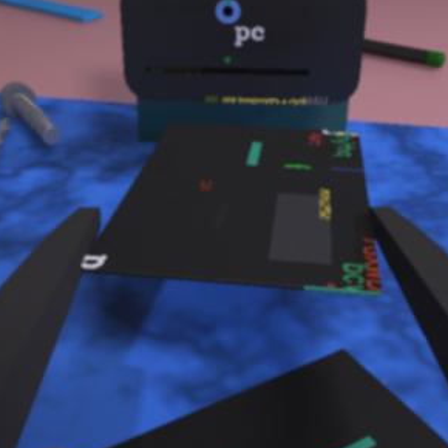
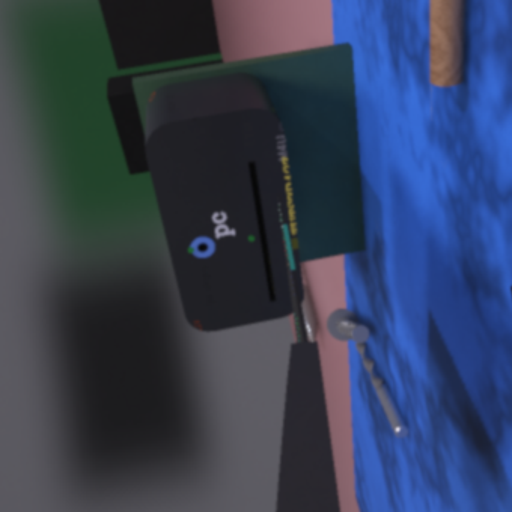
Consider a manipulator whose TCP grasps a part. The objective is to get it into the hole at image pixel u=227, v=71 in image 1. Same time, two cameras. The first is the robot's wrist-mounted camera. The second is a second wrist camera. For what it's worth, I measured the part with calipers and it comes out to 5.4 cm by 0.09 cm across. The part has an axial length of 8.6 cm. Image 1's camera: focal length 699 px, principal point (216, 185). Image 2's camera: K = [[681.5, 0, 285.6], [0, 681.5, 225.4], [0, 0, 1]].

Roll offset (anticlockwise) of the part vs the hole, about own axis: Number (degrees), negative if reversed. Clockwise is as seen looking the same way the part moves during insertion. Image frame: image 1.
0
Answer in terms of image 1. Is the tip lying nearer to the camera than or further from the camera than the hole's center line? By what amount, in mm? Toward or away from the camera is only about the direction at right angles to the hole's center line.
2.7 mm further
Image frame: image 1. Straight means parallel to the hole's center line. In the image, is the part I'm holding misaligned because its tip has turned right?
Yes
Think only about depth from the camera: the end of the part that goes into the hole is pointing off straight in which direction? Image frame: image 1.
Away from the camera
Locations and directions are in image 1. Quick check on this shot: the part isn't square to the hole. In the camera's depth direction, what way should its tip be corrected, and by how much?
Toward the camera, 4°
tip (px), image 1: (263, 128)
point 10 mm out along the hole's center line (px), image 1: (226, 80)
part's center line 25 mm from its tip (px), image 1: (256, 159)
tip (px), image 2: (289, 275)
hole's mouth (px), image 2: (263, 236)
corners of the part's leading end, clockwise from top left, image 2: (277, 197), (281, 197), (299, 341), (296, 341)
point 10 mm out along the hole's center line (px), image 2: (267, 251)
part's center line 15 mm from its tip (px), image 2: (296, 312)
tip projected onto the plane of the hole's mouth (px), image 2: (267, 202)
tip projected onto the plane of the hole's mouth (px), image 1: (263, 80)
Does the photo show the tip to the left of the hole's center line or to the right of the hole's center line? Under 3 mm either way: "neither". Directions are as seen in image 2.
right
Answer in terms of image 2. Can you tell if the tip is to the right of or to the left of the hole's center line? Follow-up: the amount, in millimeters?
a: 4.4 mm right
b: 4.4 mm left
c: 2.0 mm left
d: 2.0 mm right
a
